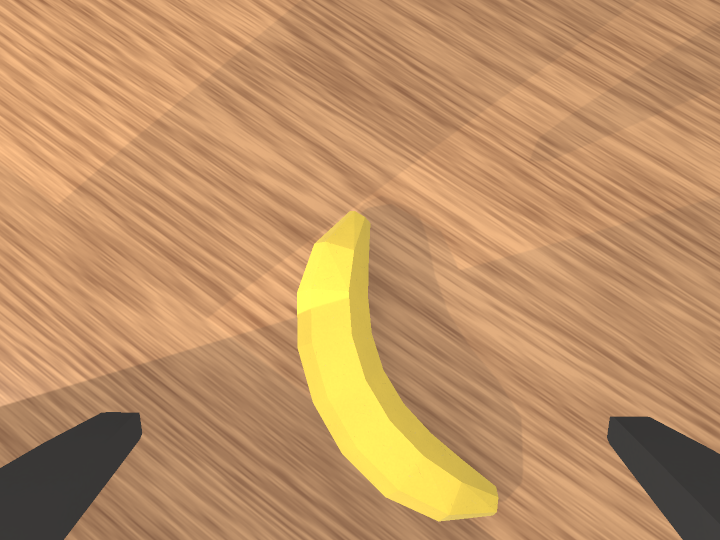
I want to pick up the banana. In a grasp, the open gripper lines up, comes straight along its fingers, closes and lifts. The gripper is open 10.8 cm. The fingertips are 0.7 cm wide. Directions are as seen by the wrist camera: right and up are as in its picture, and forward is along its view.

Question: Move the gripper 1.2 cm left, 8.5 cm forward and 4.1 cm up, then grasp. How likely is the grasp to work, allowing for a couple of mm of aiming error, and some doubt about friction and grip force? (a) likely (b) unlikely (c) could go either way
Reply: c

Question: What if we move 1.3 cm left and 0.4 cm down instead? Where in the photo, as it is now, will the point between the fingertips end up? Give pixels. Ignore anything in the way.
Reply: (313, 442)

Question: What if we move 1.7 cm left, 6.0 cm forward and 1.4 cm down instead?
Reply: (320, 406)
